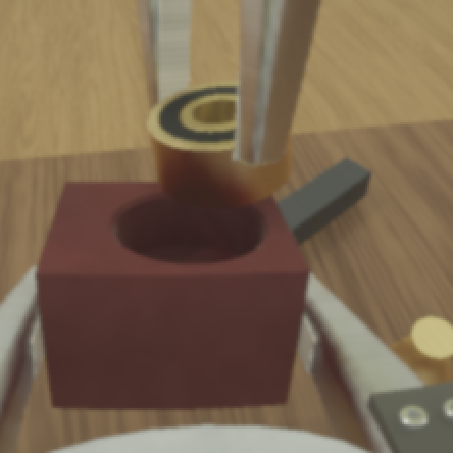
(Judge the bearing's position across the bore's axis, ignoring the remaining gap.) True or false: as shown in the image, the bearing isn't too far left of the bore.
True

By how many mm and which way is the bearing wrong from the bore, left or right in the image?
8.0 mm right

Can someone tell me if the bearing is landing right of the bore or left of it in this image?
It's landing right of it.

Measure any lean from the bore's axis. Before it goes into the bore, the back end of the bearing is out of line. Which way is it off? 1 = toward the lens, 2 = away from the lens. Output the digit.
1

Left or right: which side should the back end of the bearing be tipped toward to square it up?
Right

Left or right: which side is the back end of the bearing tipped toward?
Left

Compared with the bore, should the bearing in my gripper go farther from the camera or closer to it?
It should go closer to the camera.
